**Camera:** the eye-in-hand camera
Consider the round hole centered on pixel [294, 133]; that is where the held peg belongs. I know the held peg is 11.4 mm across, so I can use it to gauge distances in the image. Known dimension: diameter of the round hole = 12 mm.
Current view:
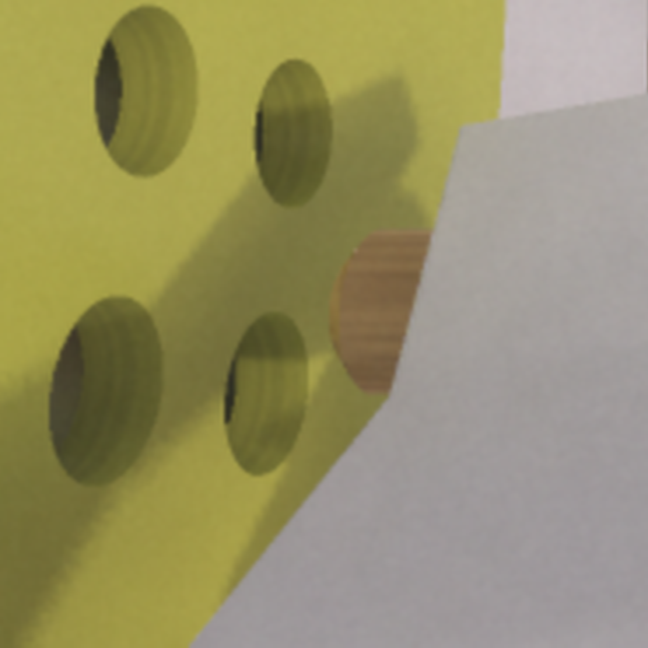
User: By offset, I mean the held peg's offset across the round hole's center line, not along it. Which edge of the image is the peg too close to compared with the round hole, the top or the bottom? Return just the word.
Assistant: bottom
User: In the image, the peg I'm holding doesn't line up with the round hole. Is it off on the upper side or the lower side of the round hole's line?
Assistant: lower
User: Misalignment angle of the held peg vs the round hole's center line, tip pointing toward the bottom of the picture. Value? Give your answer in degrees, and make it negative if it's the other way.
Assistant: 0
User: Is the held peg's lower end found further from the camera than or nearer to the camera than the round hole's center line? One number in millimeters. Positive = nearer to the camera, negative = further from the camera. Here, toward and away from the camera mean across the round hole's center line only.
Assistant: 7
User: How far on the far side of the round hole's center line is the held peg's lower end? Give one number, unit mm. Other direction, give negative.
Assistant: -7
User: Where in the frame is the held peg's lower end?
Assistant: [355, 310]
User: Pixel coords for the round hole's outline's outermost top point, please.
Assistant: [298, 58]
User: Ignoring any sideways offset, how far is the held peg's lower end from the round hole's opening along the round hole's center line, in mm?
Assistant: 10 mm
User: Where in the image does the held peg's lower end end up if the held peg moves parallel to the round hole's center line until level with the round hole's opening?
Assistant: [234, 308]
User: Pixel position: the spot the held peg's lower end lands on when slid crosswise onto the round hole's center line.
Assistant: [407, 130]
